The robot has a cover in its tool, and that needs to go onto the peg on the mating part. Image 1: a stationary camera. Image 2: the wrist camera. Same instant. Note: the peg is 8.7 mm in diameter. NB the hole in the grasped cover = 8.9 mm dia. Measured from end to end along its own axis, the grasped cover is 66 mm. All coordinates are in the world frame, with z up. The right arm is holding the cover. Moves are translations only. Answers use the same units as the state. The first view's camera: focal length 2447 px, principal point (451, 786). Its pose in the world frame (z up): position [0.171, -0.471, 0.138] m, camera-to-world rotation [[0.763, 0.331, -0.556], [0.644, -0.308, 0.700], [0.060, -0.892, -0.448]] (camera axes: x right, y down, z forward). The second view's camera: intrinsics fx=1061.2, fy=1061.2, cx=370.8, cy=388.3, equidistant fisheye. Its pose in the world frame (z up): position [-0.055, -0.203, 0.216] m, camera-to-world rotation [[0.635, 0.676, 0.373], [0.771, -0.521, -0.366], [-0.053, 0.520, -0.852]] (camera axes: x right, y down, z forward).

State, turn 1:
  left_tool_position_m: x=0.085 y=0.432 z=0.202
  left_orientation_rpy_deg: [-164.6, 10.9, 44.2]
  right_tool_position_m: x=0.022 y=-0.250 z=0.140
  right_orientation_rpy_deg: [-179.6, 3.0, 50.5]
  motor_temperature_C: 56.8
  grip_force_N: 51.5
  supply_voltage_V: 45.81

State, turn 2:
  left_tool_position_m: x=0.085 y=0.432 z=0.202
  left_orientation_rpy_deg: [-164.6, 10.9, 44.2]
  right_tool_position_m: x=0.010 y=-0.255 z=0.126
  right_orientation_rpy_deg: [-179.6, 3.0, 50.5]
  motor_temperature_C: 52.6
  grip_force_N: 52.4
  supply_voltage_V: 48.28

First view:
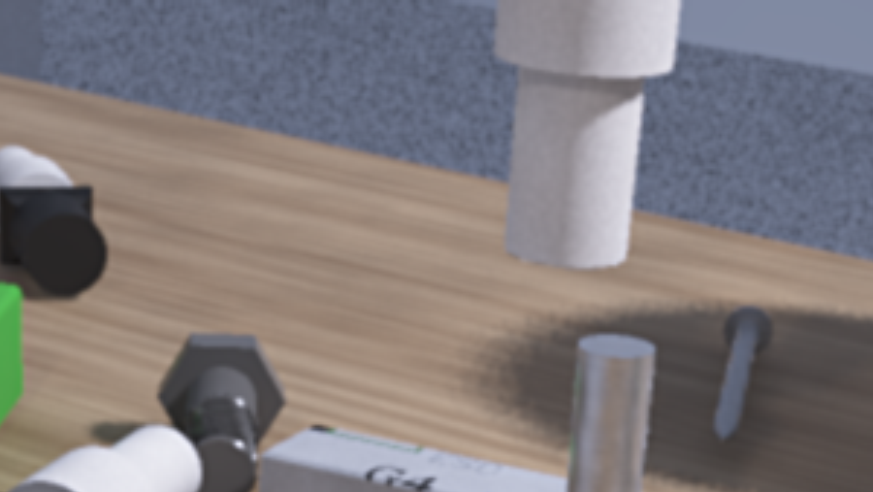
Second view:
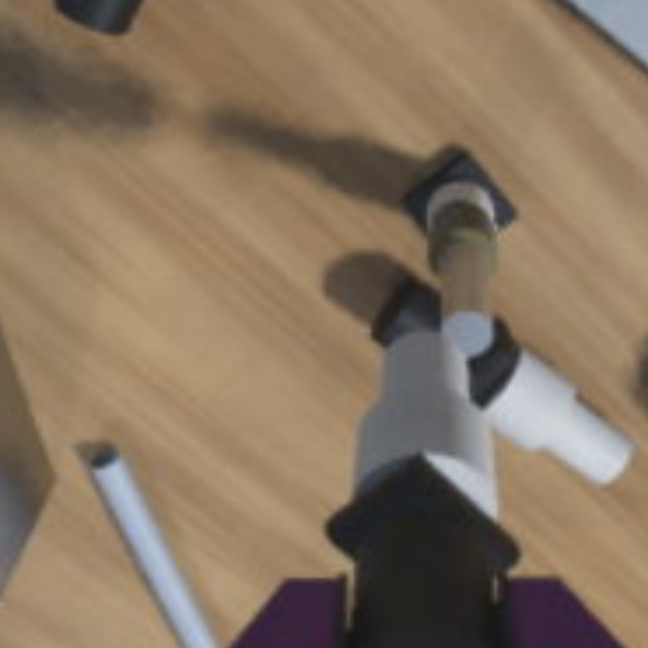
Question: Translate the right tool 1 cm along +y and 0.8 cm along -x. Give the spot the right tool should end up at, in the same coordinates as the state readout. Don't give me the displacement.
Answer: x=0.002 y=-0.245 z=0.126
